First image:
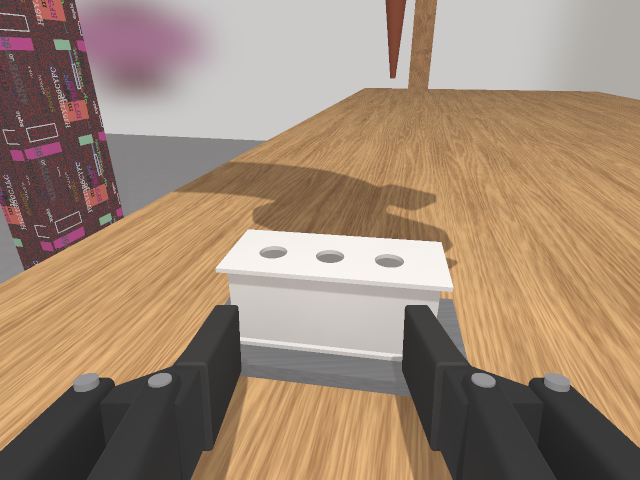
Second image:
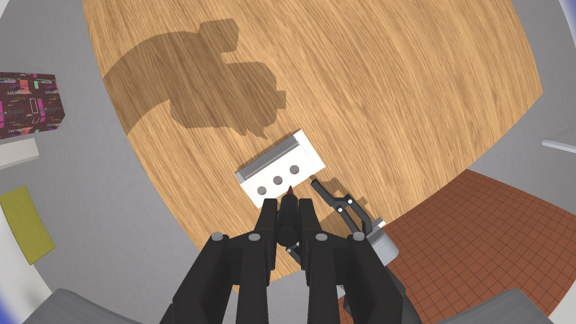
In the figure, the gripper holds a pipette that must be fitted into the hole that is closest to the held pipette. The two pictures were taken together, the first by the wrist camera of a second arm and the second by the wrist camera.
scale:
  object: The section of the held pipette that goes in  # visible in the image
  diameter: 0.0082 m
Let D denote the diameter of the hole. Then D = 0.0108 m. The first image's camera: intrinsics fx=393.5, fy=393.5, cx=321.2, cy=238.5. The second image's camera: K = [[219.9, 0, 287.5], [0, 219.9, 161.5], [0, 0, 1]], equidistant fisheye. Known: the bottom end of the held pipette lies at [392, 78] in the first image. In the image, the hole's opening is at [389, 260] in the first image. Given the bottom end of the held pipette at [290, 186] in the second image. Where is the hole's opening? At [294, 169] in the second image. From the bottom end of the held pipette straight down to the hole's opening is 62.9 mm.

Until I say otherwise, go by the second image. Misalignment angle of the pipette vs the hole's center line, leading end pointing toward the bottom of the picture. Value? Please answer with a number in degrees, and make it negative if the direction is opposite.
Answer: -1

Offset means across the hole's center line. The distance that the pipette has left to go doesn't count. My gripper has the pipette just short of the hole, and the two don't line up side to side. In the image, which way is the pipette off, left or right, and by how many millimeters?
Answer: Left, 5 mm

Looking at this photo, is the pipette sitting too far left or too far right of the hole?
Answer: It's sitting too far left.

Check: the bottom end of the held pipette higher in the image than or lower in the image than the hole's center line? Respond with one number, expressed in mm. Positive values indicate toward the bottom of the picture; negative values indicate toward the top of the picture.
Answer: -1

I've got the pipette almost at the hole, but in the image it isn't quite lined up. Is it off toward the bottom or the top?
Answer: top

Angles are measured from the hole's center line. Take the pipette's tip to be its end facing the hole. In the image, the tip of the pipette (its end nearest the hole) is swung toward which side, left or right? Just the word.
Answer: right

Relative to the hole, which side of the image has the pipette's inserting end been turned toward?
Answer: Right

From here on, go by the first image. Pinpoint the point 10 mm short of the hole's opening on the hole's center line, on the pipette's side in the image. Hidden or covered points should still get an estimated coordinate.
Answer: [391, 236]

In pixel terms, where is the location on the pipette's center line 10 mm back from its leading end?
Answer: [394, 43]

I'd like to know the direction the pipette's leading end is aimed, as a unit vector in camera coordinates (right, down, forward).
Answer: [0.03, 0.91, 0.41]

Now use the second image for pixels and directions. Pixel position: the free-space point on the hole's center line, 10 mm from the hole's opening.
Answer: [294, 172]

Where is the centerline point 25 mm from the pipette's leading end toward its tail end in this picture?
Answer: [289, 197]

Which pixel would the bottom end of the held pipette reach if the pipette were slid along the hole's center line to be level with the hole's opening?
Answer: [289, 168]

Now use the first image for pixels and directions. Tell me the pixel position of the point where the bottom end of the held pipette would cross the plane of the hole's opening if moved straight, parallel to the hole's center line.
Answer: [380, 255]

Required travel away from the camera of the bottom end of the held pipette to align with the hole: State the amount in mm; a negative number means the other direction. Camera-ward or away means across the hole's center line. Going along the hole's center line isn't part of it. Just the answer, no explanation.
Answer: -4

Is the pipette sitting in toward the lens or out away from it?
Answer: out
